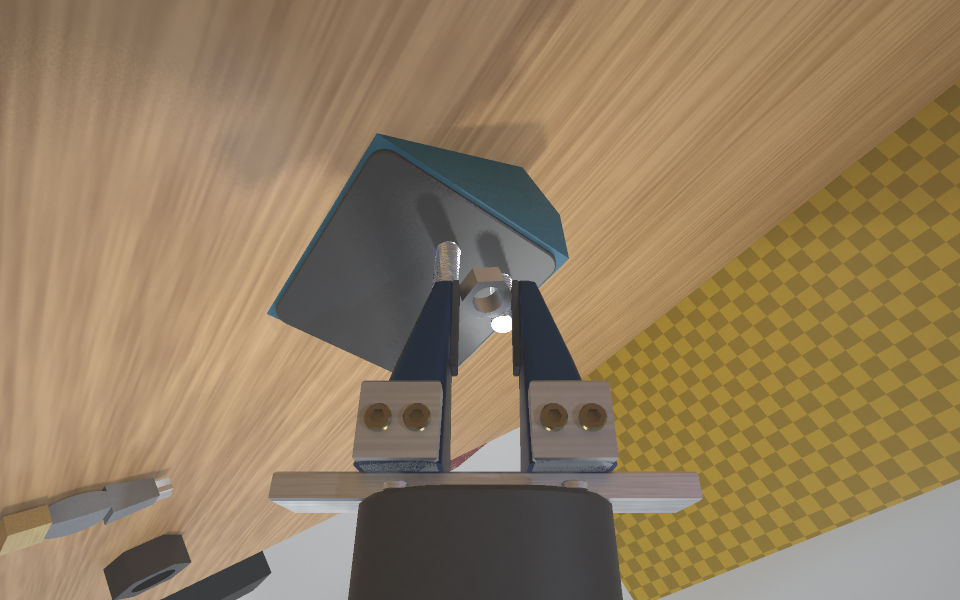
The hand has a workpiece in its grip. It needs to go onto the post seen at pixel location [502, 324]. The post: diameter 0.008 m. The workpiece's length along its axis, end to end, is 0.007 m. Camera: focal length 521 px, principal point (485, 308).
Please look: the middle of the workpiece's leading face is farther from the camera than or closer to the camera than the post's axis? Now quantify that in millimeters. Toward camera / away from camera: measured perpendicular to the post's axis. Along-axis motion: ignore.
18.7 mm closer
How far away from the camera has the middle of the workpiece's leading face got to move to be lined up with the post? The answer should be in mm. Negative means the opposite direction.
18.7
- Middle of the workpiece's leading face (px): (482, 285)
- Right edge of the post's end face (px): (515, 324)
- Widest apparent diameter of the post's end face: 24 px
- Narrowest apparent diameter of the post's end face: 18 px
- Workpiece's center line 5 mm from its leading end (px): (486, 296)
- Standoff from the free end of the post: 3.8 mm
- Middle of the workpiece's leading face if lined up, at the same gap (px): (503, 332)
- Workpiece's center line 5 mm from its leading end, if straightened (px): (482, 296)
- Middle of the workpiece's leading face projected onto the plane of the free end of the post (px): (482, 277)
